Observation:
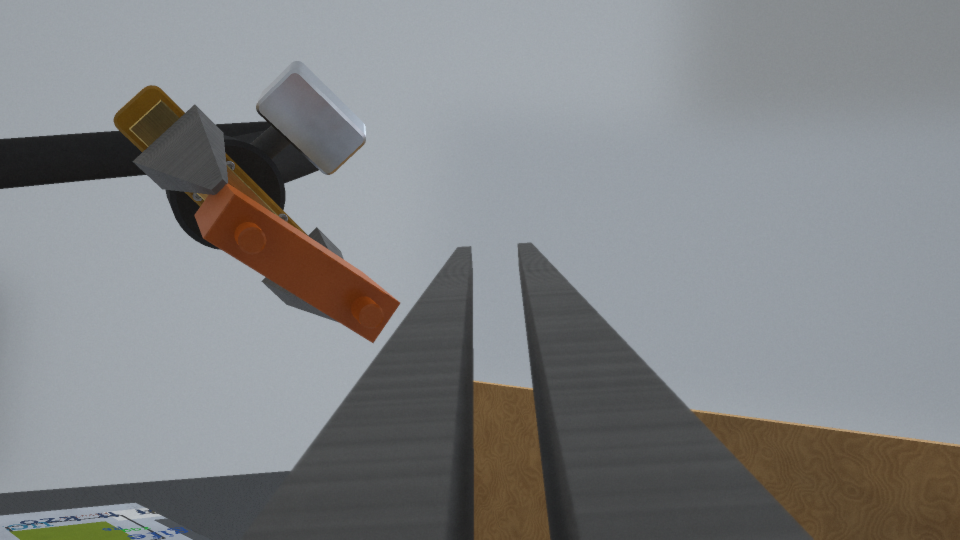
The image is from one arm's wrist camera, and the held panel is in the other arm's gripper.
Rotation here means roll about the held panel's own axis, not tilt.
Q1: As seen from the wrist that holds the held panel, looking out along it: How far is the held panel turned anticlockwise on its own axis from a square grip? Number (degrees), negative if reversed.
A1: -11
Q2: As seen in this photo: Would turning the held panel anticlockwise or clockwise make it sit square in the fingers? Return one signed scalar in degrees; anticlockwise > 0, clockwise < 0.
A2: -11
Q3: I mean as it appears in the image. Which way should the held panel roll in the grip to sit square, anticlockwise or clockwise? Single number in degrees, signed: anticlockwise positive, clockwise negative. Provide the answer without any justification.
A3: -11
